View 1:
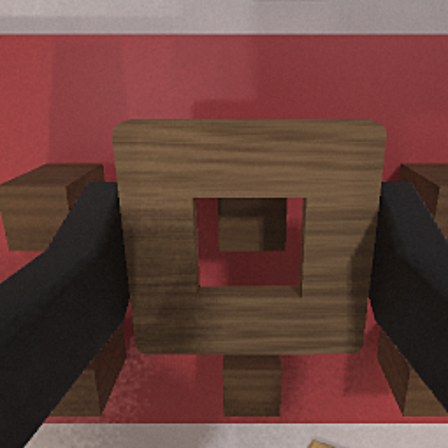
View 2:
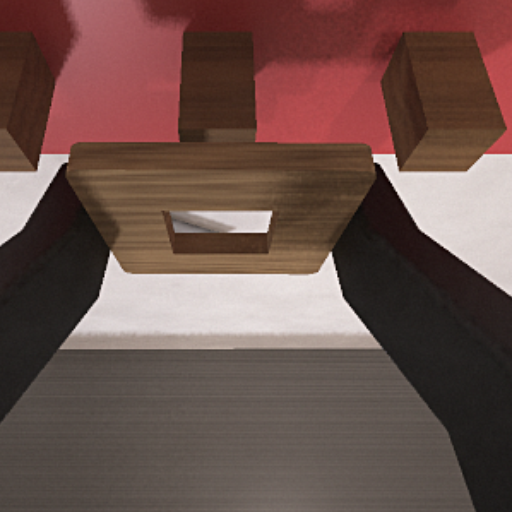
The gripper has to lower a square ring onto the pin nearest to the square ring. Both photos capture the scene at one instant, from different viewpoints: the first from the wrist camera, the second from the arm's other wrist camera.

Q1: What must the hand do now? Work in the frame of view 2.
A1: It's lined up and straight, so guide it straight on.
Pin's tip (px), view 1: (252, 219)
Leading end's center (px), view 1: (249, 240)
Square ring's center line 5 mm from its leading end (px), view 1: (249, 248)
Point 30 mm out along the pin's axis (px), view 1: (253, 266)
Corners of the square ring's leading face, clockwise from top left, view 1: (118, 119), (379, 118), (356, 339), (142, 340)
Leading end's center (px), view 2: (220, 211)
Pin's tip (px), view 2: (217, 152)
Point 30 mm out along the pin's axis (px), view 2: (217, 268)
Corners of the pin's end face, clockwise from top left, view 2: (177, 129), (256, 129), (251, 171), (183, 171)
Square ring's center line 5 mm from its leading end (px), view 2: (220, 231)
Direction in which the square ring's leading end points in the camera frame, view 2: [0.00, -0.90, 0.43]
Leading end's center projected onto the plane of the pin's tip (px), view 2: (220, 153)
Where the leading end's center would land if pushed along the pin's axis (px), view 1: (249, 218)
